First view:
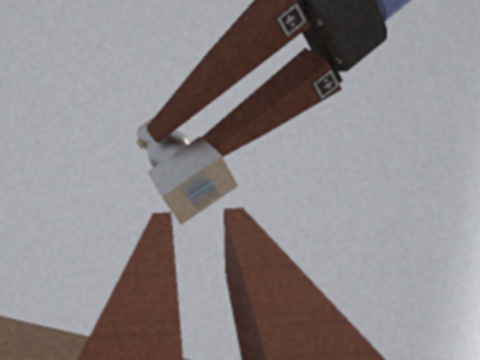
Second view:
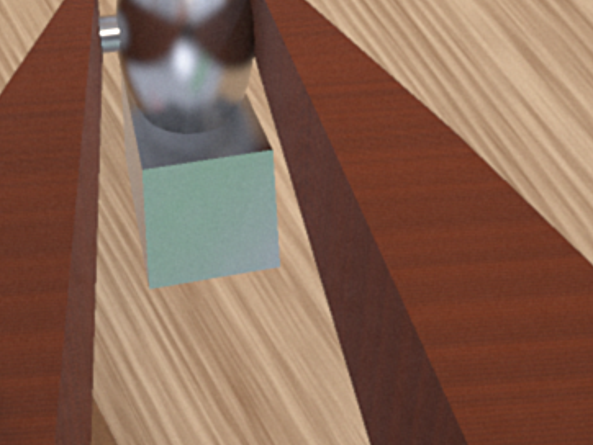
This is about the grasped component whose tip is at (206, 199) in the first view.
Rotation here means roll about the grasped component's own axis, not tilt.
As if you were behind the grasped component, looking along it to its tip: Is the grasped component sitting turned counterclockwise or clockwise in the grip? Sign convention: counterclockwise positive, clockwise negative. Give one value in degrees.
6
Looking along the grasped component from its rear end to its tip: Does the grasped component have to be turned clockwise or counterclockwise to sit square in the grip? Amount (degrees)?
6 degrees clockwise
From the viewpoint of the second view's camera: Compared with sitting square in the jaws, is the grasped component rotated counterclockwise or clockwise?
Counterclockwise
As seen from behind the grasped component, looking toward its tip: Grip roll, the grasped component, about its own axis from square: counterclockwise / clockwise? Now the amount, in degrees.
6 degrees counterclockwise
